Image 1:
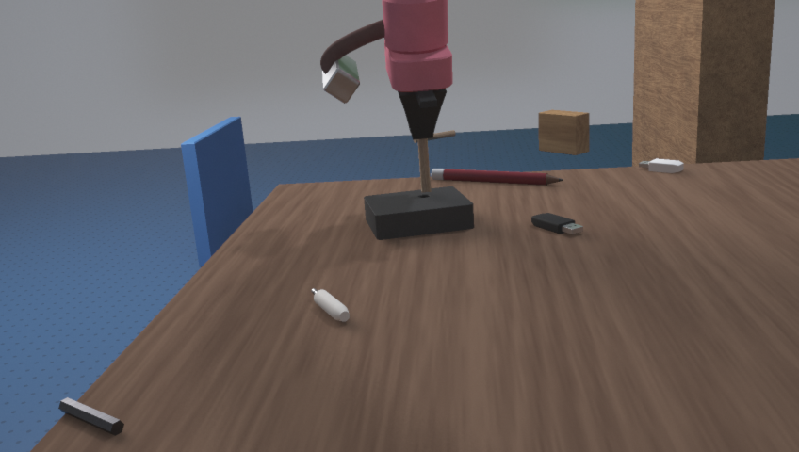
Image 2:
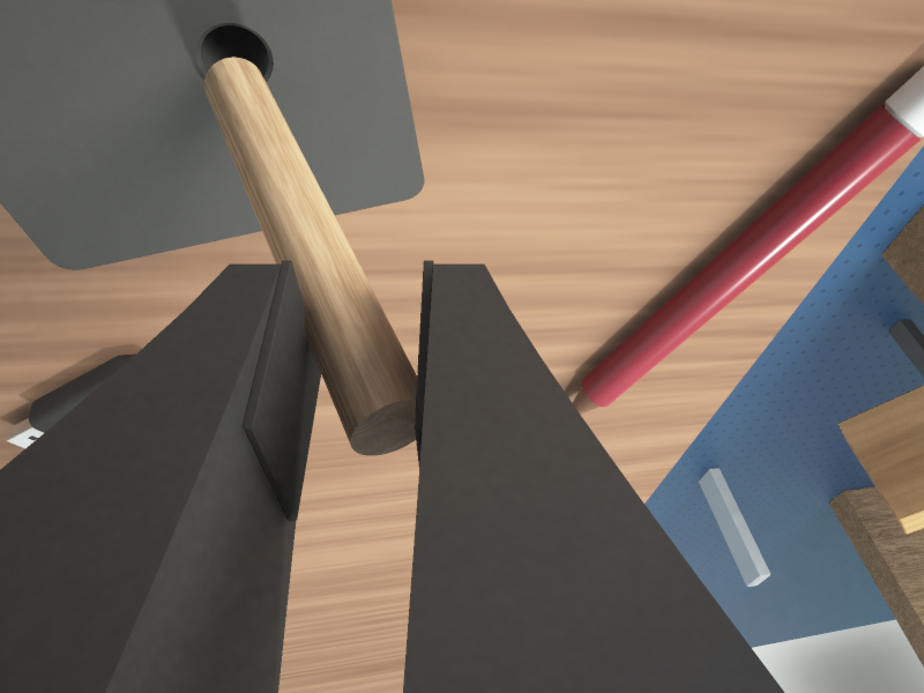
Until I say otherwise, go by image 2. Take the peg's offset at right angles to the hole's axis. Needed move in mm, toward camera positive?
2.1 mm
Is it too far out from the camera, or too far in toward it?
Too far out from the camera, 2.1 mm.
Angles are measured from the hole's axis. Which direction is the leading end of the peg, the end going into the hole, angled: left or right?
left
